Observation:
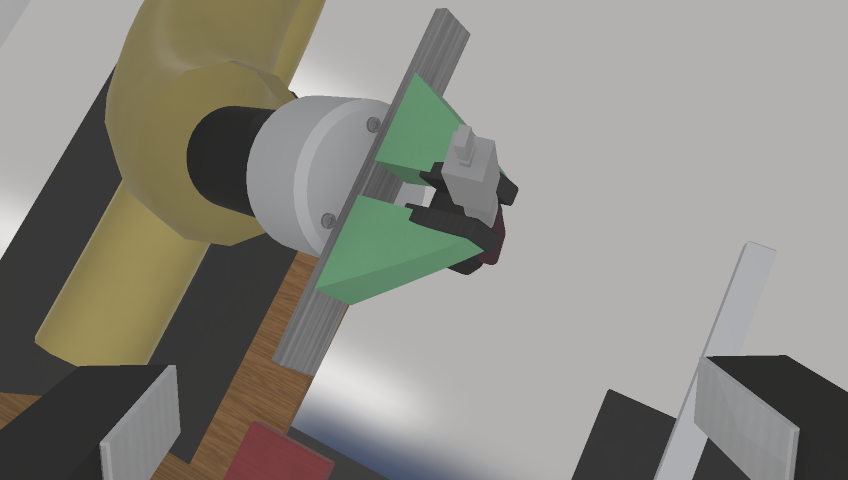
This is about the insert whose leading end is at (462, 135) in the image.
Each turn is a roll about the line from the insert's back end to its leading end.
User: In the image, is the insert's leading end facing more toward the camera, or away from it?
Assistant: toward
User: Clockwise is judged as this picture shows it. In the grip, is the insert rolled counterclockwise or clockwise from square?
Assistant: counterclockwise
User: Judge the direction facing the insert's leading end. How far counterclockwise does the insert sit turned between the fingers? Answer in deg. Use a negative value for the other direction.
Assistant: 7
